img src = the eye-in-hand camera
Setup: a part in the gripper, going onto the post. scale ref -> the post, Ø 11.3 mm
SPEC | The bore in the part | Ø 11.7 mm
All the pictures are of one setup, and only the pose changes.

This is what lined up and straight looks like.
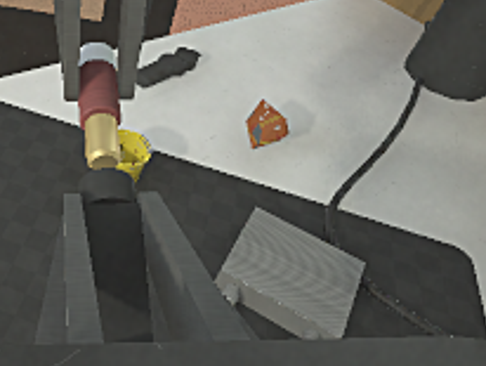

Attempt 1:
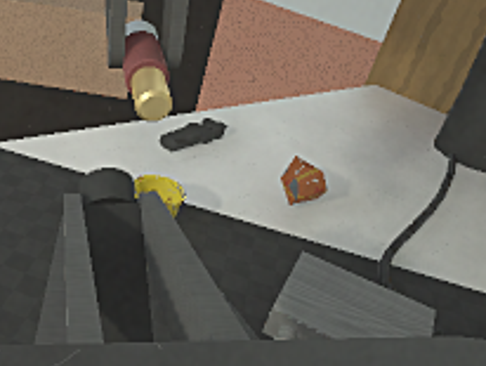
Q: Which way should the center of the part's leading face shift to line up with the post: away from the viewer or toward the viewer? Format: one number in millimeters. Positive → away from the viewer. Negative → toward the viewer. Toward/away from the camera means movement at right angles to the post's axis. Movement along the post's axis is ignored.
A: -18
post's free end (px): x=154, y=108
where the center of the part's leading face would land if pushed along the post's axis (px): x=104, y=163

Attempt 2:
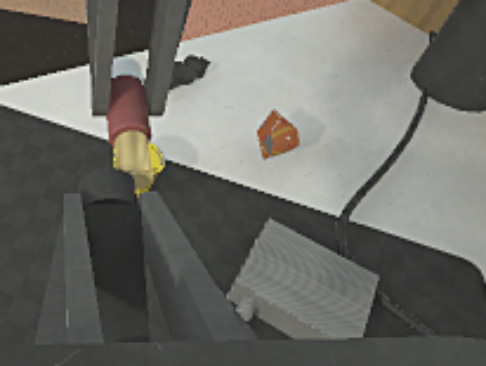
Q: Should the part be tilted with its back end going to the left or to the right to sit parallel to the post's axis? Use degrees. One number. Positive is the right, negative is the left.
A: +1
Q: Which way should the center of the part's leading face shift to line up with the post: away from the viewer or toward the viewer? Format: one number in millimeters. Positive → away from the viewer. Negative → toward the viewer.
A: +4
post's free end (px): x=136, y=182
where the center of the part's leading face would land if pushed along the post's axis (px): x=106, y=178

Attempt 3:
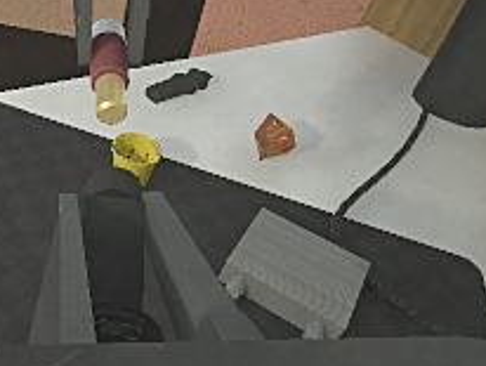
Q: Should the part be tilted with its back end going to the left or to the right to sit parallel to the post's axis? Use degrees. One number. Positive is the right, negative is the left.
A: +3
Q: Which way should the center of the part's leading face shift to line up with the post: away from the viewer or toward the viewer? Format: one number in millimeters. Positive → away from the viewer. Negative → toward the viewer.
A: -4
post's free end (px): x=111, y=115
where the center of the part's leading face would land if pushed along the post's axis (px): x=110, y=123

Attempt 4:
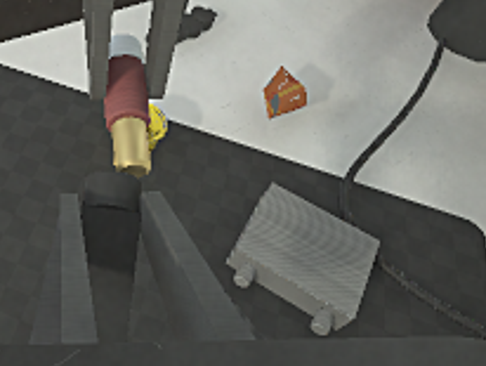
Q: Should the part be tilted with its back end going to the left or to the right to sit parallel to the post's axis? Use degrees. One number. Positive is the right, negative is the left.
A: +10
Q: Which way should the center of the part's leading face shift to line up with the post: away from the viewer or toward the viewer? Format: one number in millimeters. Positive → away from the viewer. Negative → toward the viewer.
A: 0
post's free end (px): x=133, y=171
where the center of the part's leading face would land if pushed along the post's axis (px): x=113, y=174

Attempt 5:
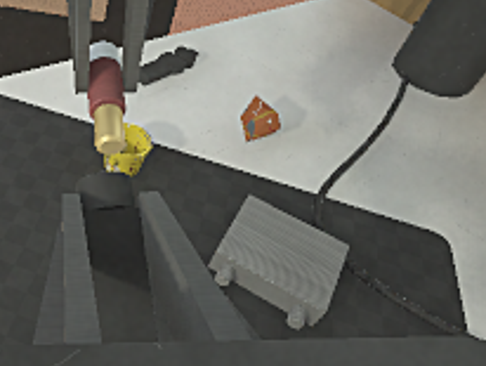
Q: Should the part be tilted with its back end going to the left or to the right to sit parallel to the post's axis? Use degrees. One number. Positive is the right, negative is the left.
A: -3
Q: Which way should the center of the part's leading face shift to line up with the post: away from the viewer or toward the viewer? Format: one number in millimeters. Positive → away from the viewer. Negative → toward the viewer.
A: +18
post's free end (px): x=111, y=147
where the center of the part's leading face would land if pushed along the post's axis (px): x=97, y=115
